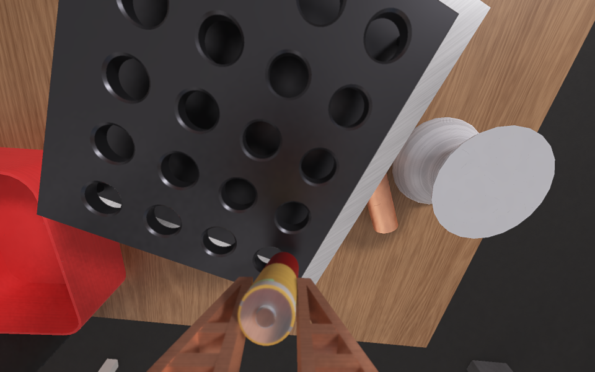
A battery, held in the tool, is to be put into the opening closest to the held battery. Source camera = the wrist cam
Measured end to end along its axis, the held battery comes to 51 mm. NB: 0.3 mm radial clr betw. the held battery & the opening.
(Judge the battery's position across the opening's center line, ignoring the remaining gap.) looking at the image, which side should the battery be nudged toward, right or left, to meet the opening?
left
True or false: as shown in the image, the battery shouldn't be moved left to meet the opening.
False
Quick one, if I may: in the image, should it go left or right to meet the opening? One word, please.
left
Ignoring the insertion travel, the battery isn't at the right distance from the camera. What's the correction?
Move it farther from the camera.
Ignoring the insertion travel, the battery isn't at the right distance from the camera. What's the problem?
It's too close to the camera.
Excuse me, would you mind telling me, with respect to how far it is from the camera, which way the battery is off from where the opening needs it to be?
Too near the camera
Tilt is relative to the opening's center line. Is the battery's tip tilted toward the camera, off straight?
No.
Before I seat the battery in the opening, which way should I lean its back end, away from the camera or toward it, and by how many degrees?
Away from the camera, by 27 degrees.
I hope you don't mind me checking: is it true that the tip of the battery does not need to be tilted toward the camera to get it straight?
No
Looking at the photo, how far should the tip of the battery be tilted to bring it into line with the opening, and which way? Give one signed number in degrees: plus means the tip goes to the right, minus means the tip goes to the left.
-5°
